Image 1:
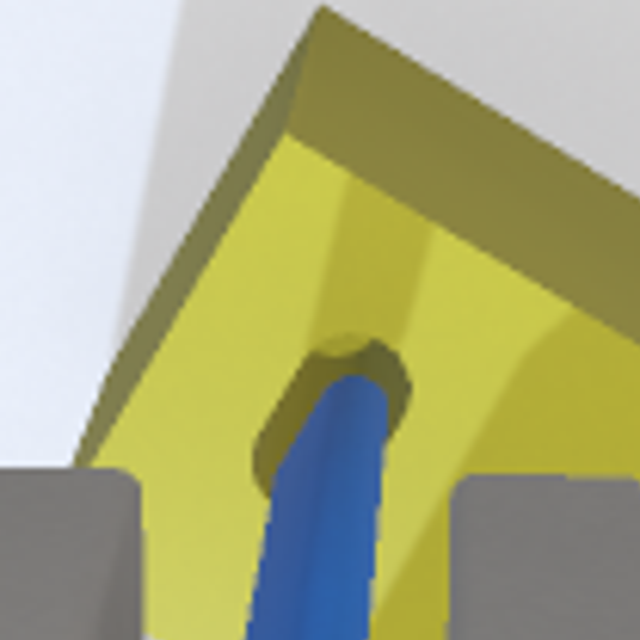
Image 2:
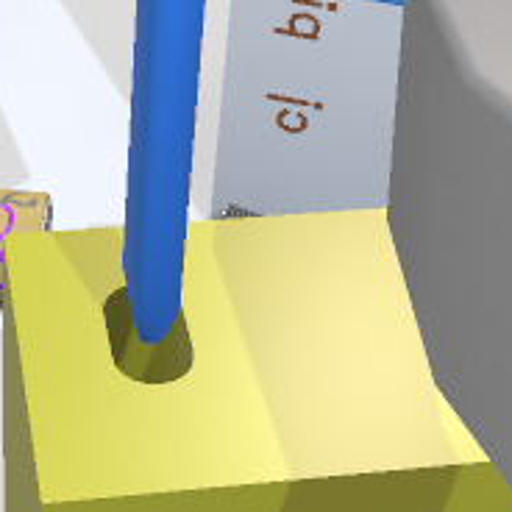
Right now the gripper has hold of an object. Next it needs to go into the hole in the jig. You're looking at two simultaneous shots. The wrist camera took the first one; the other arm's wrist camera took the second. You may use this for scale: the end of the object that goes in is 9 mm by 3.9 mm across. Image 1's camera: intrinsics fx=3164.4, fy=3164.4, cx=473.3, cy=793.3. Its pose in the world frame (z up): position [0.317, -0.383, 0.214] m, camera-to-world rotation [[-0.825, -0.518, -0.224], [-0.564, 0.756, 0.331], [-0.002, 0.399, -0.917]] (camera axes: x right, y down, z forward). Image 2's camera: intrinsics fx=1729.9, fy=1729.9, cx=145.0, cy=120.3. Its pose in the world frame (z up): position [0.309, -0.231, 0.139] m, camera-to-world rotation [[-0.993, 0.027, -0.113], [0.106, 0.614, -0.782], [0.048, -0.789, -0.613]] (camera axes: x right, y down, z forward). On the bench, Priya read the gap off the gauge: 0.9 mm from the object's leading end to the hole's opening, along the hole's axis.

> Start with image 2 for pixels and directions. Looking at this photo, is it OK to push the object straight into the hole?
Yes. It's lined up and straight, so push it straight in.
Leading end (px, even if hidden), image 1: (334, 425)
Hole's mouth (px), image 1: (330, 426)
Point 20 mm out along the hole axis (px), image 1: (314, 537)
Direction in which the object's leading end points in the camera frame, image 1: [0.00, -0.40, 0.92]
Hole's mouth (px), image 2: (148, 332)
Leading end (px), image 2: (148, 321)
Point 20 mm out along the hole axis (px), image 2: (160, 145)
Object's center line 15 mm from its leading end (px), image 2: (157, 182)
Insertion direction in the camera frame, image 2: [-0.05, 0.79, 0.61]
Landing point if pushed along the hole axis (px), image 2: (147, 328)
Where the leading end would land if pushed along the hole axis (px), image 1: (334, 421)
